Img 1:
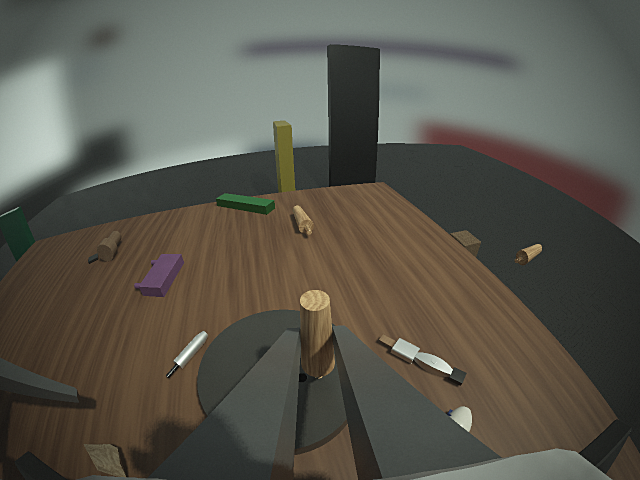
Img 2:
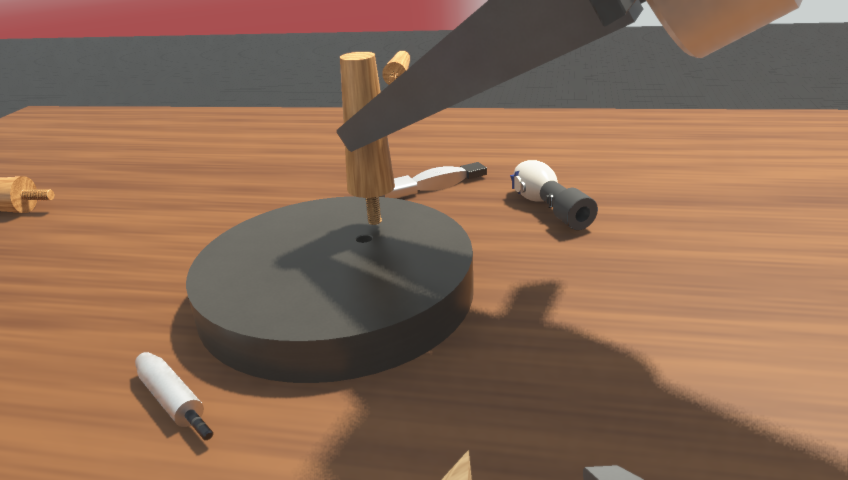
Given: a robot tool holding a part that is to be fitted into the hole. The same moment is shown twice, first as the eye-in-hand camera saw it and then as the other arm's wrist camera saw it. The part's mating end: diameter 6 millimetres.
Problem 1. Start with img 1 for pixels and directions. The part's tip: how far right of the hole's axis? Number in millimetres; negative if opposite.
+11

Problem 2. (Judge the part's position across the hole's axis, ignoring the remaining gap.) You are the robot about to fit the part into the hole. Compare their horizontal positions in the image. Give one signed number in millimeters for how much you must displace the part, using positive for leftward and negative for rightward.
+11 mm
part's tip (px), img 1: (318, 374)
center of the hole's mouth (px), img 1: (301, 377)
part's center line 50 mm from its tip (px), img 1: (316, 328)
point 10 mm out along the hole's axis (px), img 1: (300, 370)
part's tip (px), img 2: (374, 222)
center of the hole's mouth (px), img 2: (364, 238)
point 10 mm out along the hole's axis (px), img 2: (361, 217)
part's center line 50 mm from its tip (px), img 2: (363, 109)
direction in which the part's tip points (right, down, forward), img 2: [0.06, 0.87, 0.48]
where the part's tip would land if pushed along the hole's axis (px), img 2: (375, 226)
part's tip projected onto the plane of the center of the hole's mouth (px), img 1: (318, 376)

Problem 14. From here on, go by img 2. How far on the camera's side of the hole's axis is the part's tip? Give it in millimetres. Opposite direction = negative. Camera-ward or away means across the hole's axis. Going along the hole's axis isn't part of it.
-10
